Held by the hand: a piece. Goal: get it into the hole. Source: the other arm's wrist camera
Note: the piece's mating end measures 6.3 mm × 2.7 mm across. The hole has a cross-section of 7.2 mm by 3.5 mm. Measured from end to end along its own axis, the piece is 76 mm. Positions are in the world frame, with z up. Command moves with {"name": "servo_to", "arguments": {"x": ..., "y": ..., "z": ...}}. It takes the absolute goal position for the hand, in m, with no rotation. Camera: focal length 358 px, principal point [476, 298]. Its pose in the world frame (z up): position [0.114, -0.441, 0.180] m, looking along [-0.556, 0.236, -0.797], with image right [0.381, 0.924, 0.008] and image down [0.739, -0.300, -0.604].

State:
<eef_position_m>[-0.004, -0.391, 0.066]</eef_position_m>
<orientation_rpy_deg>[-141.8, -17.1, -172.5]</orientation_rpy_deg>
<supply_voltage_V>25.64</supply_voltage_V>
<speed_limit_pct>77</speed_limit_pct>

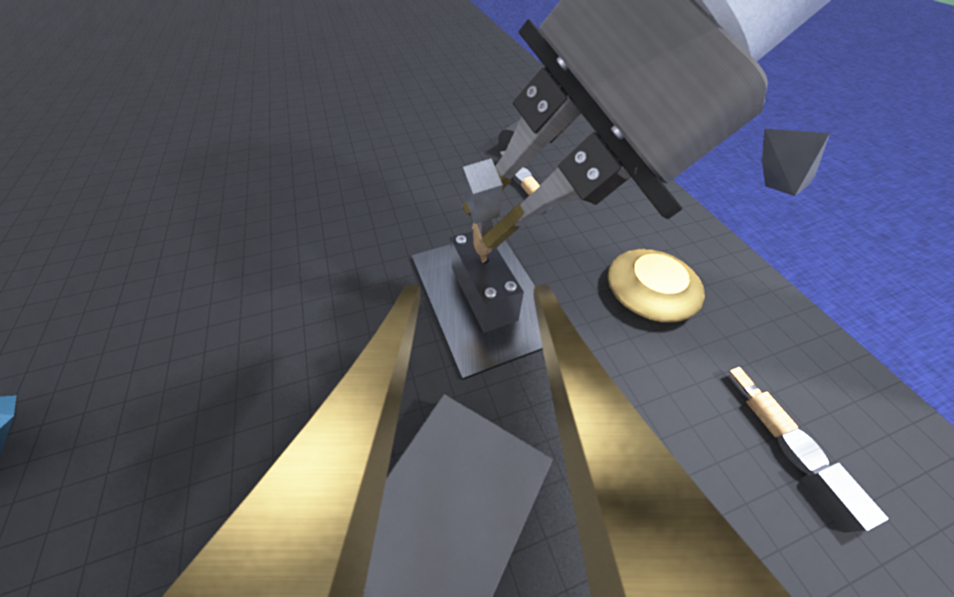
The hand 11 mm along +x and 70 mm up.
{"name": "servo_to", "arguments": {"x": 0.007, "y": -0.391, "z": 0.136}}
